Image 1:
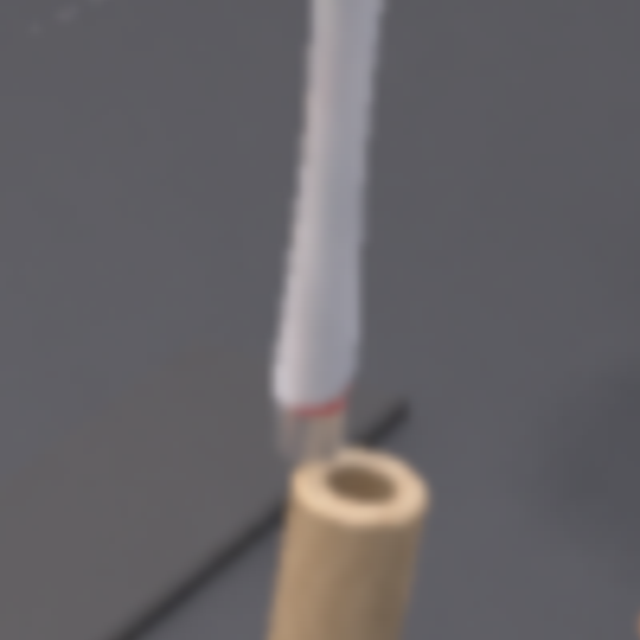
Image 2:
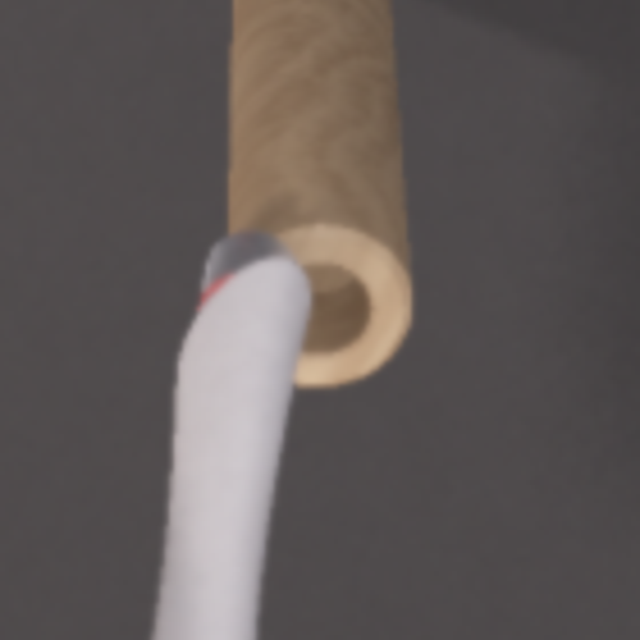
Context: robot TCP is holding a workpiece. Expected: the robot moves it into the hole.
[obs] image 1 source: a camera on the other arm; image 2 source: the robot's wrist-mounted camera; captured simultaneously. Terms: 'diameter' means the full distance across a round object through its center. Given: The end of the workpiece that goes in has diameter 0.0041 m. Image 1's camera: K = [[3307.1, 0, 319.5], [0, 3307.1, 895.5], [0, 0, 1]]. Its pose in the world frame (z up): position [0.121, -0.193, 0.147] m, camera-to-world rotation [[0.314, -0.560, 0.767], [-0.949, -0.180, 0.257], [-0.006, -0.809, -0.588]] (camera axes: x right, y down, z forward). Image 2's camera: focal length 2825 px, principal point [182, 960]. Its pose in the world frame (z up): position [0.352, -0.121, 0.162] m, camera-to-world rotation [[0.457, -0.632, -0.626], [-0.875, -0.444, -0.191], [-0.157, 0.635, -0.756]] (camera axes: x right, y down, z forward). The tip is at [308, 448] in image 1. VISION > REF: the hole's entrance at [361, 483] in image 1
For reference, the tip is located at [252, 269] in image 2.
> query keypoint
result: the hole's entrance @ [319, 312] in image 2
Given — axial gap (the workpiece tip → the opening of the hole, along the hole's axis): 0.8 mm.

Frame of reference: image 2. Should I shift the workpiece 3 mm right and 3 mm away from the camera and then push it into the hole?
Not yet. Swing the workpiece's rear end 4 deg right, pivoting on its tip. Then make that move, and slide it straight in.

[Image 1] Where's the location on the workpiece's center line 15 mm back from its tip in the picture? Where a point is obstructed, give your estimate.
[327, 235]

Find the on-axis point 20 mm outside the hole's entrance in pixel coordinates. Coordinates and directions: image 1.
[412, 193]

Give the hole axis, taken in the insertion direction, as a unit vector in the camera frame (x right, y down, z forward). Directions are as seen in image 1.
[-0.14, 0.77, 0.62]

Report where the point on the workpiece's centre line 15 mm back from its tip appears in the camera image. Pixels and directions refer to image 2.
[225, 470]

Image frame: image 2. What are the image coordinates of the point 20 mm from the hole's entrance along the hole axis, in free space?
[326, 579]

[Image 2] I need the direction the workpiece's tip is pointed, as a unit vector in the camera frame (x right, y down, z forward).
[0.09, -0.71, 0.70]

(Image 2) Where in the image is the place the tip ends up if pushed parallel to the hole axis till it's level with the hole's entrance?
[252, 259]

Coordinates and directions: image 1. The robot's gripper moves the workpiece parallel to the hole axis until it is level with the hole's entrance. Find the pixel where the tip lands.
[307, 458]

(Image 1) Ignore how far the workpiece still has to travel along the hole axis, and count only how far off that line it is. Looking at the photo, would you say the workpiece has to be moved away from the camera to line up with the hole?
No

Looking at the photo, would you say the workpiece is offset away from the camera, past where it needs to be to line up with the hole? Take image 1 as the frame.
Yes

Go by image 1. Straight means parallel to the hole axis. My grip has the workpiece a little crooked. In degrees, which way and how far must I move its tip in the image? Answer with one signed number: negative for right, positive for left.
4°

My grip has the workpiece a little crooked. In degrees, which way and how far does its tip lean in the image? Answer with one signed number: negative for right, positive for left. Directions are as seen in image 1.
-4°
